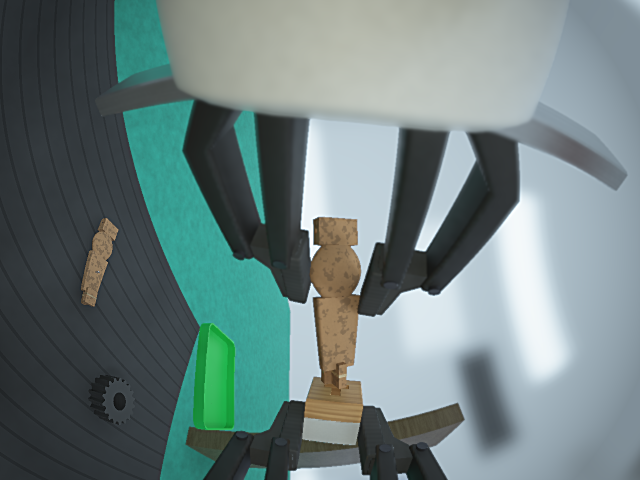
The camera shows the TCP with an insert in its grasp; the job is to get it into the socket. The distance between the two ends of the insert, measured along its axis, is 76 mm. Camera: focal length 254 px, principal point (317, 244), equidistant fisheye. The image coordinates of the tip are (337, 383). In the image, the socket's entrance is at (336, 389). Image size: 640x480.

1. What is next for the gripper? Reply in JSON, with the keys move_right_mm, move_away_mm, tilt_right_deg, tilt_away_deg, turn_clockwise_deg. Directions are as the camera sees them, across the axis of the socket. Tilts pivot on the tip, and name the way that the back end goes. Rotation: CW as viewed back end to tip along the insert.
{"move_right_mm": 0.0, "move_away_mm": -2.6, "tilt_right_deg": 6, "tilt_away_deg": 0, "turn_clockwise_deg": 30}
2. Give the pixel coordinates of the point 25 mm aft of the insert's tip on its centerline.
(337, 334)
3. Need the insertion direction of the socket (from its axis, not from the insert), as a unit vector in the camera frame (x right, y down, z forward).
[-0.09, 0.99, -0.07]
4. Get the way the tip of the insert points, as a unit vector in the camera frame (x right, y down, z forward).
[0.02, 1.00, -0.09]
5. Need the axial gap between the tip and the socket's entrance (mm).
2
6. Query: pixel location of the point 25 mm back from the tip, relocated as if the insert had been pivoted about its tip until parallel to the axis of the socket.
(343, 334)
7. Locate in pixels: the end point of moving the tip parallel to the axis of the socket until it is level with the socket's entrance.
(336, 387)
